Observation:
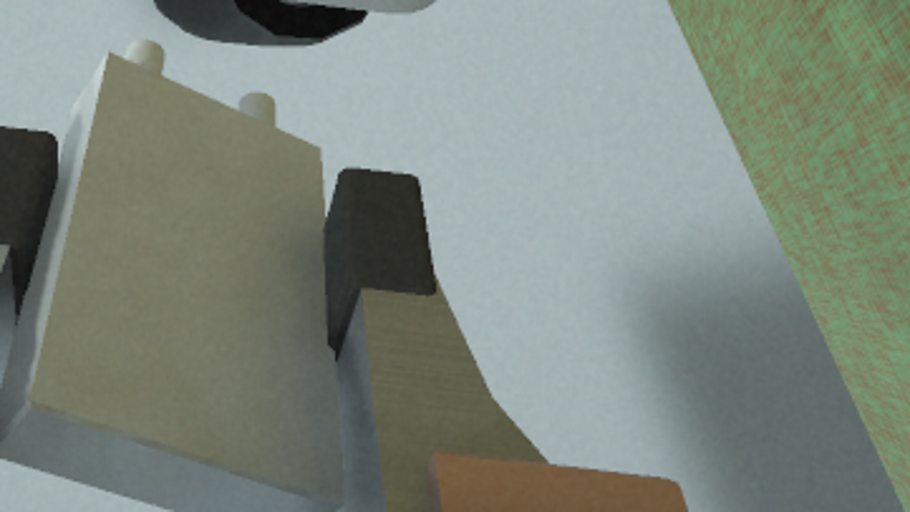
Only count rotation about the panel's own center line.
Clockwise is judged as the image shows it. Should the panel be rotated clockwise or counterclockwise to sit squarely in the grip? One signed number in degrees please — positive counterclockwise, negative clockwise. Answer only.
+24
